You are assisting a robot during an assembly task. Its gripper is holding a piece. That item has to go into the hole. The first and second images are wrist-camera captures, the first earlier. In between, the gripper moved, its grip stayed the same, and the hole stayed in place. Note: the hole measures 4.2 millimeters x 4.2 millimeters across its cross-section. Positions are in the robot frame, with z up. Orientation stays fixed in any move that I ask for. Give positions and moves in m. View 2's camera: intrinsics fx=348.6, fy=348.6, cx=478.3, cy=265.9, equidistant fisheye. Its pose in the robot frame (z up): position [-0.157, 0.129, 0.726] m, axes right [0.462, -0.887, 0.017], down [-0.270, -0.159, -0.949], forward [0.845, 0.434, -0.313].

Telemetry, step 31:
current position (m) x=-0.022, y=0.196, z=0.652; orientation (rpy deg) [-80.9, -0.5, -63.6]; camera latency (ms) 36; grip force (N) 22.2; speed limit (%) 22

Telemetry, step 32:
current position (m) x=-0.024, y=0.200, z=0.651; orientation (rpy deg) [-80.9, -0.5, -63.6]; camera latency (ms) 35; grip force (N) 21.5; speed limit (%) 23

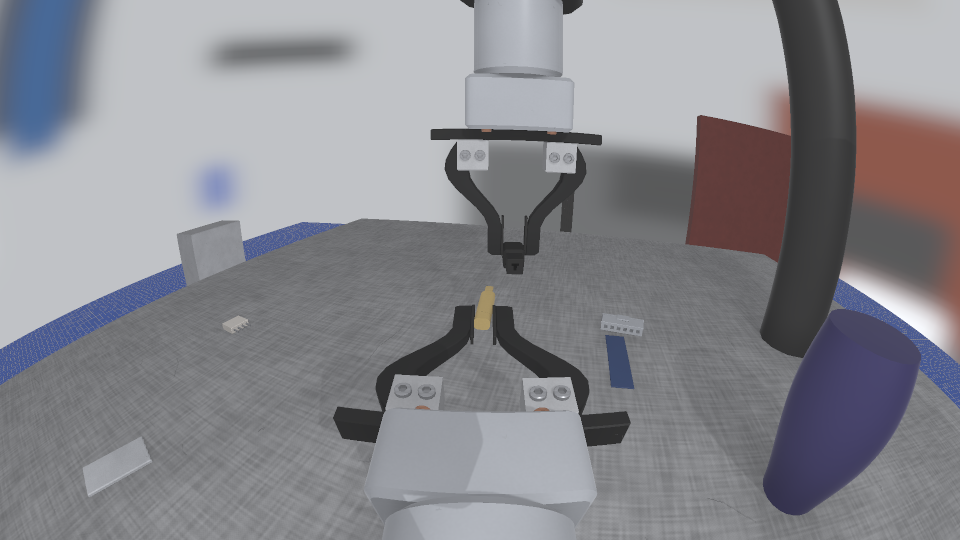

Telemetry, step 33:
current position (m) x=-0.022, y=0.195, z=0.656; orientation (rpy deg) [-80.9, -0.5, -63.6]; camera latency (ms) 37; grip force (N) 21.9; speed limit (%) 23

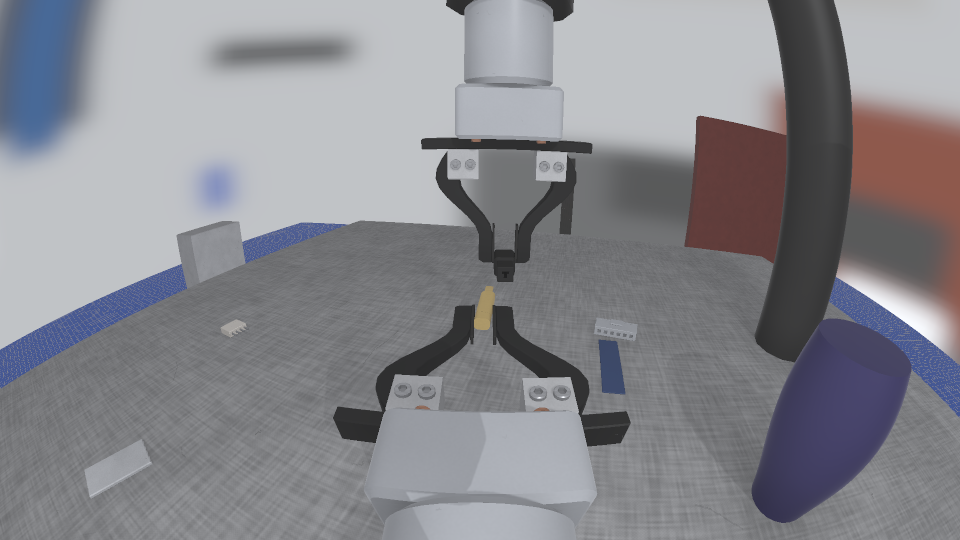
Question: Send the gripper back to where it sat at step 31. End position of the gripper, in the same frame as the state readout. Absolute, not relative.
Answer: x=-0.022, y=0.196, z=0.652
